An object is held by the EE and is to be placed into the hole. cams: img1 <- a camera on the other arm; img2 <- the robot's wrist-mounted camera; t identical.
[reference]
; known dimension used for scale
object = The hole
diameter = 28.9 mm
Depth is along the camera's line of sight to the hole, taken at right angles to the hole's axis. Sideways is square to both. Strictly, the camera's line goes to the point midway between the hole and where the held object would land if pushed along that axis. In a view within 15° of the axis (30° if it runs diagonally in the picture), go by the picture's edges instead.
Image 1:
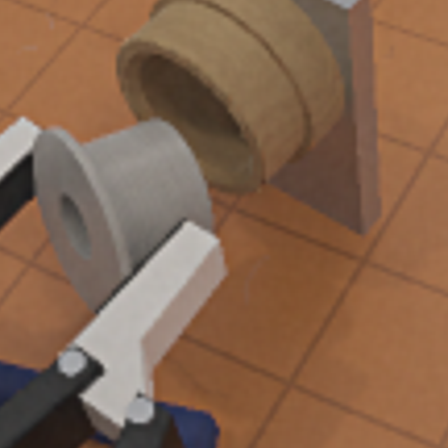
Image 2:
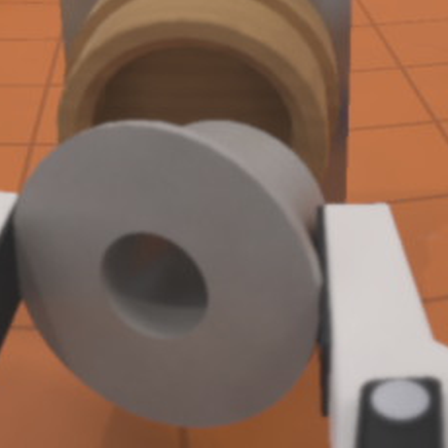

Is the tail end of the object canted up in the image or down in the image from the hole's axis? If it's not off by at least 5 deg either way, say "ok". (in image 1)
up
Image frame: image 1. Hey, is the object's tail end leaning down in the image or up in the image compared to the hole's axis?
up
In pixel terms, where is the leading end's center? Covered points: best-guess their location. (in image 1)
[175, 187]
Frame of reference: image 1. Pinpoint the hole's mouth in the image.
[187, 120]
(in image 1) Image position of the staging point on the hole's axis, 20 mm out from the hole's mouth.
[118, 188]
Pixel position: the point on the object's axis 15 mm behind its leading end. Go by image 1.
[107, 214]
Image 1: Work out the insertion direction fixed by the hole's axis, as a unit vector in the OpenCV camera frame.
[0.55, -0.62, 0.56]
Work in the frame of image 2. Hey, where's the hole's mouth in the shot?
[190, 145]
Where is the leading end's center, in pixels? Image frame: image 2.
[227, 220]
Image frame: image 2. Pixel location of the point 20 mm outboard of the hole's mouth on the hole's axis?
[172, 228]
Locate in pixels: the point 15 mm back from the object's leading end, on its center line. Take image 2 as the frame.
[178, 263]
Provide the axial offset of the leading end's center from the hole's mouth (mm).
11 mm
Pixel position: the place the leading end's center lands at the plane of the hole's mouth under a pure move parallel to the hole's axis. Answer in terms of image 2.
[232, 175]
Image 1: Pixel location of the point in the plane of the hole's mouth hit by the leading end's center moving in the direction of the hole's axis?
[212, 150]
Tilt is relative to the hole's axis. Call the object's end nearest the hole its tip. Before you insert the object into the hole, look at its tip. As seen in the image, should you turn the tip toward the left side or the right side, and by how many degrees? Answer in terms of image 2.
The left side, 19 degrees
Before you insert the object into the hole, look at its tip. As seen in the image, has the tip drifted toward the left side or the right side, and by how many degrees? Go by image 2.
The right side, 19 degrees
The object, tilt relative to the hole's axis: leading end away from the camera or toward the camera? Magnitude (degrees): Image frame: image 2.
away, 10 deg
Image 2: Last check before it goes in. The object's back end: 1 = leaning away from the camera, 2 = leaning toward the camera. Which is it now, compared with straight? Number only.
2
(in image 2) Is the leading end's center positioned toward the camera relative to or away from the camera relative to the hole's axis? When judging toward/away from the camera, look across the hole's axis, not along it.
away
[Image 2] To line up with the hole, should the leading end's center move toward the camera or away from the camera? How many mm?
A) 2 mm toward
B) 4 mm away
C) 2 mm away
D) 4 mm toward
D
